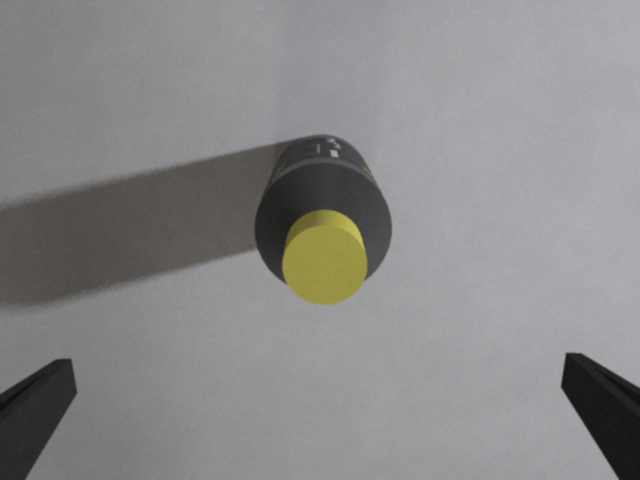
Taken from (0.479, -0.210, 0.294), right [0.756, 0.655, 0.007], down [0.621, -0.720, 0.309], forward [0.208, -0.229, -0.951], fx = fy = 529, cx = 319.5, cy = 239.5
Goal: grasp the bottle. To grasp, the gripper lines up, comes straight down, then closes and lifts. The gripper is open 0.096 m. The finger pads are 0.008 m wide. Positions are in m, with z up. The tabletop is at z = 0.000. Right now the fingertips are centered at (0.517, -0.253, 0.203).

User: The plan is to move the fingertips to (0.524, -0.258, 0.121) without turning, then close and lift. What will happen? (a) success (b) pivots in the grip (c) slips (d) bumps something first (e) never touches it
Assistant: a

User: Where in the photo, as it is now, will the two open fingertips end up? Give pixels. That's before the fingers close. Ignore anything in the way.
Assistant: (187, 267) and (462, 264)
